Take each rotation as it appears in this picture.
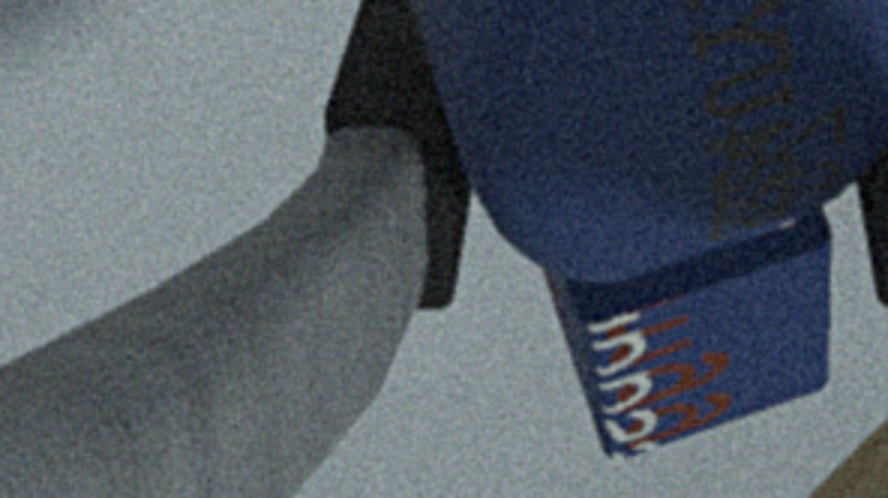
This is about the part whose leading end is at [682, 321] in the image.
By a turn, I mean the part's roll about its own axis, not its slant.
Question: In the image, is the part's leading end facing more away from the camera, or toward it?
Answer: away

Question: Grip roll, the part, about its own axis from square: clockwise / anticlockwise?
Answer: anticlockwise

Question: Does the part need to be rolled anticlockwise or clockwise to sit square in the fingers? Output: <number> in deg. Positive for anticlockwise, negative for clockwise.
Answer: -19
